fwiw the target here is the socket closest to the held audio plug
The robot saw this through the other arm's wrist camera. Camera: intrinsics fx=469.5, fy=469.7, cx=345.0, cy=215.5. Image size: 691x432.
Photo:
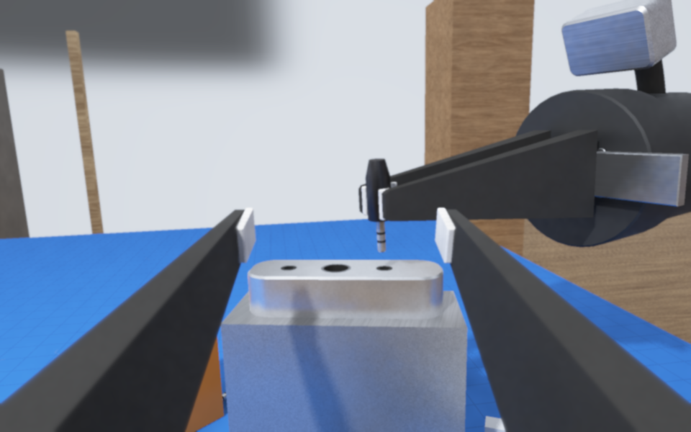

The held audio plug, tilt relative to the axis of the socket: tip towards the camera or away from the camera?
Away
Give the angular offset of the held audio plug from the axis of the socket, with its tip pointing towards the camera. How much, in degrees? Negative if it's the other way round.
-4
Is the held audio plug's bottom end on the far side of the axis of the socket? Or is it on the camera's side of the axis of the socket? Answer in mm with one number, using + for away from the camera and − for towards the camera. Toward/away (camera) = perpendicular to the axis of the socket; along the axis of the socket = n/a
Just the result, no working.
-1
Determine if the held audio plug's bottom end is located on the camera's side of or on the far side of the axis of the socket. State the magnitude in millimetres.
1 mm to the camera's side
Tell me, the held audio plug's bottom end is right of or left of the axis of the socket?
Left
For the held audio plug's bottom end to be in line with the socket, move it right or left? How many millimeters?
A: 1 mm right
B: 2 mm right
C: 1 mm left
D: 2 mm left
A
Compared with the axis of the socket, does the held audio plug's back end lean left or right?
Left
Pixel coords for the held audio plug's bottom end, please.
(381,251)
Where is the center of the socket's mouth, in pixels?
(384,268)
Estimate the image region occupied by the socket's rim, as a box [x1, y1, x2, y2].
[379, 266, 389, 269]
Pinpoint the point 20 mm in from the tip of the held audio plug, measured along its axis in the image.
(379,204)
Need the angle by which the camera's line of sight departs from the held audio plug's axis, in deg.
71
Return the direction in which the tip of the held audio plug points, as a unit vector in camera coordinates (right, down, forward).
[0.07, 0.97, 0.25]
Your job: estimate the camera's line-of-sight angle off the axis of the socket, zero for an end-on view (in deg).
73
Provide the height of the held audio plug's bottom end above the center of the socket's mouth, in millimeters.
8
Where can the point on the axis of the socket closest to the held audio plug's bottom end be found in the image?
(384,250)
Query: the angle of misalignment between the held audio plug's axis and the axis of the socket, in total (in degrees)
5
